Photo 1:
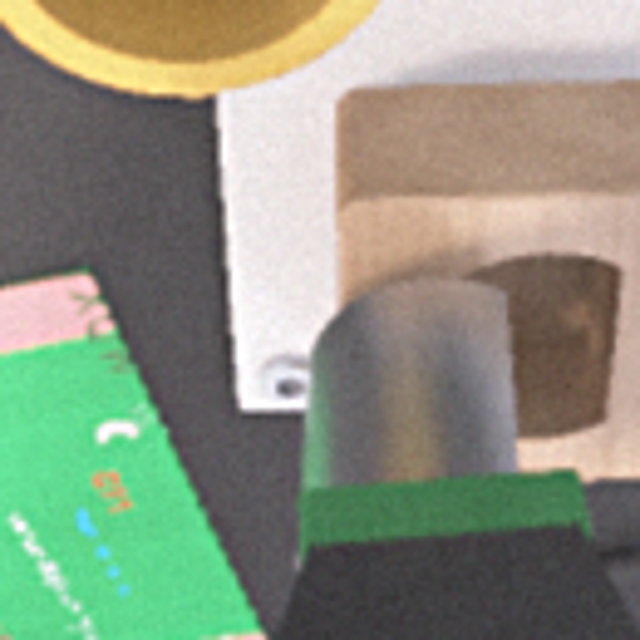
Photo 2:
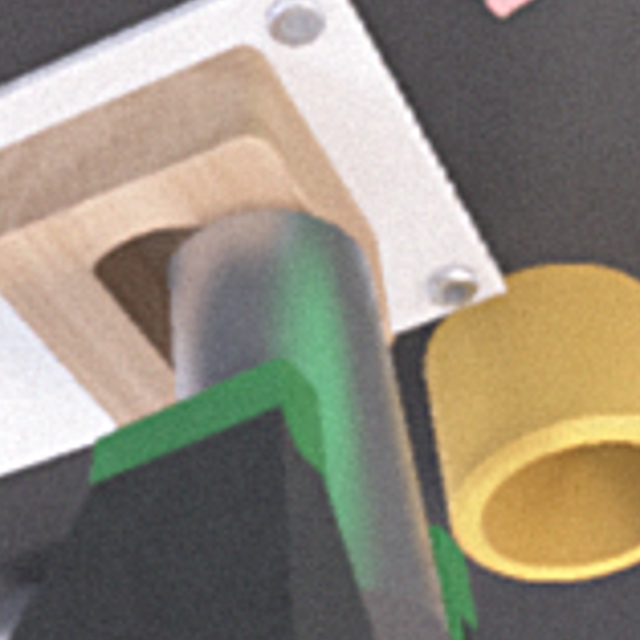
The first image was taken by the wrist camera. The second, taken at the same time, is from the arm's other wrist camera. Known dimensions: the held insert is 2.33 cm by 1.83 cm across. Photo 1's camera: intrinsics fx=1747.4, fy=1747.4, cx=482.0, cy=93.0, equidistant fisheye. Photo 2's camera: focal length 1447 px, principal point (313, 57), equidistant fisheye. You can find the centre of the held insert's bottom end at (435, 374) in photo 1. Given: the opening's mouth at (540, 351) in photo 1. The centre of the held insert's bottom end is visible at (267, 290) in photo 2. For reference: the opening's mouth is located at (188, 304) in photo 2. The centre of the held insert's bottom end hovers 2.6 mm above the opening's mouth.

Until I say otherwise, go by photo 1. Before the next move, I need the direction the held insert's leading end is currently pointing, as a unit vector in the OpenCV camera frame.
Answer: [-0.04, -0.57, 0.82]
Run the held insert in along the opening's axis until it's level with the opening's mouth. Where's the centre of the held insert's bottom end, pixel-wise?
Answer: (433, 355)
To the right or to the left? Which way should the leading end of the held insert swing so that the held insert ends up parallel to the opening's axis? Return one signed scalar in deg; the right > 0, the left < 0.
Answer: -3
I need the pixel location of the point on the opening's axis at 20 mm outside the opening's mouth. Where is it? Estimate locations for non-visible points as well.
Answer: (567, 513)
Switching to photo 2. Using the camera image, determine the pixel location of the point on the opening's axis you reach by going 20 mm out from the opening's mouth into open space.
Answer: (189, 440)
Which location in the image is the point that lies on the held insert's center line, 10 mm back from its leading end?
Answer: (275, 355)
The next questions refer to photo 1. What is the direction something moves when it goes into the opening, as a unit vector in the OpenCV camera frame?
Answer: [-0.09, -0.57, 0.82]
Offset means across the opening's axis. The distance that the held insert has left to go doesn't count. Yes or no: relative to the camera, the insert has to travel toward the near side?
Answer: No
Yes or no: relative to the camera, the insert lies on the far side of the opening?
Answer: No
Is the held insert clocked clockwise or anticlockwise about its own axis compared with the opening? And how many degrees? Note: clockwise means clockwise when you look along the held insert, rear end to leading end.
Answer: 4° anticlockwise
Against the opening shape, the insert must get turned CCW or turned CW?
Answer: CW
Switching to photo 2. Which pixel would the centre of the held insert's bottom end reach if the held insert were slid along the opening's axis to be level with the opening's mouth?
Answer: (266, 274)
